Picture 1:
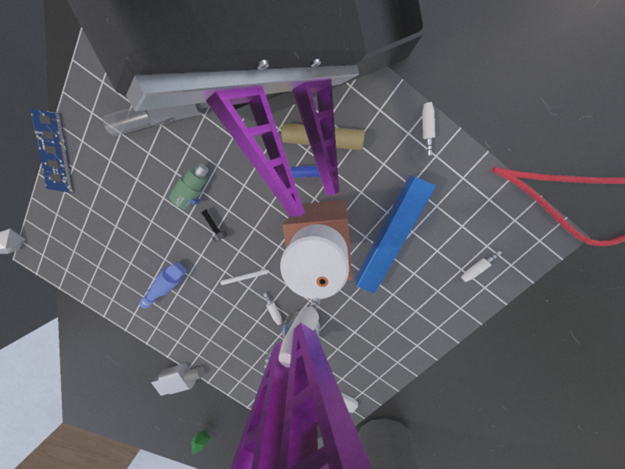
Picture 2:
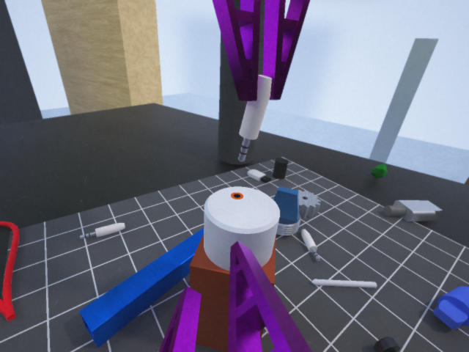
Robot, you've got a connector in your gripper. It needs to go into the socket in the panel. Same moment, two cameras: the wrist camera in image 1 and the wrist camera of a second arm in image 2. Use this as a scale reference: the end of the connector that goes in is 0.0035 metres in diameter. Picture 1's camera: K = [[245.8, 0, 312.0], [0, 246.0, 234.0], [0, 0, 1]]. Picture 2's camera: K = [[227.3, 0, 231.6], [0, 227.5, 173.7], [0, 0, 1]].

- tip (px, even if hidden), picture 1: (317, 299)
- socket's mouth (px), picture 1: (322, 281)
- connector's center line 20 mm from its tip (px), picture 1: (304, 323)
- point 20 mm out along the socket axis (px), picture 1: (319, 300)
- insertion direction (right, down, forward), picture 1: [0.11, -0.30, 0.95]
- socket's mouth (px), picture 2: (237, 195)
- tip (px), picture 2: (241, 160)
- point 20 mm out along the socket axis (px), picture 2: (240, 164)
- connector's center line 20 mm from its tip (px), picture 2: (251, 123)
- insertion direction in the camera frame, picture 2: [-0.07, 0.88, 0.47]
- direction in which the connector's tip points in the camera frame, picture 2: [-0.22, 0.82, 0.52]
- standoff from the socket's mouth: 23.6 mm
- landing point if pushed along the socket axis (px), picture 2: (237, 198)
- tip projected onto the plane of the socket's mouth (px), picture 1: (320, 277)
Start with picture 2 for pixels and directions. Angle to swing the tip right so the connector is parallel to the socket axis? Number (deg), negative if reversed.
9
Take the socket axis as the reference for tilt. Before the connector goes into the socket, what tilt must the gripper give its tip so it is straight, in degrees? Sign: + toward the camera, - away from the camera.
+4°
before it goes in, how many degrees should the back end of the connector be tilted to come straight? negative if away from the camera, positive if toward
-4°
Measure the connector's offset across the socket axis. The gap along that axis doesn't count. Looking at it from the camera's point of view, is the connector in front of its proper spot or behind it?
front
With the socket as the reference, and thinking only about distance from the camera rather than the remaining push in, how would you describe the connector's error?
Closer to the camera than the target
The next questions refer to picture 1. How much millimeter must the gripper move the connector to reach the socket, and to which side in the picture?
1.3 mm to the right
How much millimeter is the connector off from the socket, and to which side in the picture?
1.3 mm to the left
